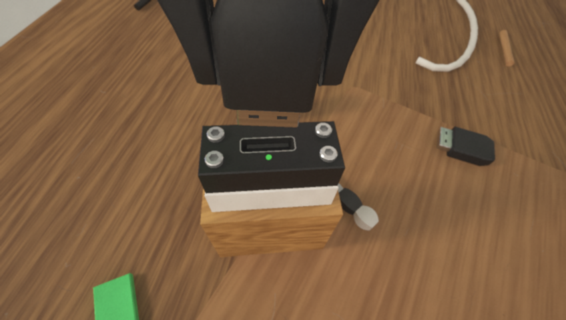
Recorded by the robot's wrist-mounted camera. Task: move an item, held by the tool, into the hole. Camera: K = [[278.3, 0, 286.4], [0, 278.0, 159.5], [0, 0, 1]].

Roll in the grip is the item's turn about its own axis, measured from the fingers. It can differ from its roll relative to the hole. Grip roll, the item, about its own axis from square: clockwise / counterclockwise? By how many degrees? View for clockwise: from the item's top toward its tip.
1° clockwise

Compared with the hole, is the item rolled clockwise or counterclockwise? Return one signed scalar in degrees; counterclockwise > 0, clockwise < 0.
-5

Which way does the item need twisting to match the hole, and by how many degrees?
Counterclockwise, 5°

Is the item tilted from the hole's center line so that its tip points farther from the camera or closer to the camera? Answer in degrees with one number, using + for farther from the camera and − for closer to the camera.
-2

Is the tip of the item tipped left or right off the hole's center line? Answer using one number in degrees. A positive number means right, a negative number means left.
-1

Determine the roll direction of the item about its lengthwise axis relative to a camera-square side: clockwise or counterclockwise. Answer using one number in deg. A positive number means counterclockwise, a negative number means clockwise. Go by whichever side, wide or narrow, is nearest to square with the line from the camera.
0

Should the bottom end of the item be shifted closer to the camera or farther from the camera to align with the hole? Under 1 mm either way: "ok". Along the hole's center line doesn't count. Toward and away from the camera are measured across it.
Farther

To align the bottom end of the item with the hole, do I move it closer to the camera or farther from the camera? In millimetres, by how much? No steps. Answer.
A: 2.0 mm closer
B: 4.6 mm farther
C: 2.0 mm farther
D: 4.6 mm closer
C

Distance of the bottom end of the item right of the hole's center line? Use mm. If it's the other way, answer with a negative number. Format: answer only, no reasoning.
0.1
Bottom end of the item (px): (267, 120)
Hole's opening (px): (267, 144)
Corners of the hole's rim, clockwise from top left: (240, 139), (293, 137), (295, 149), (241, 152)
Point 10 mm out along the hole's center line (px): (267, 127)
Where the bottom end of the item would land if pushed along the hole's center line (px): (268, 148)
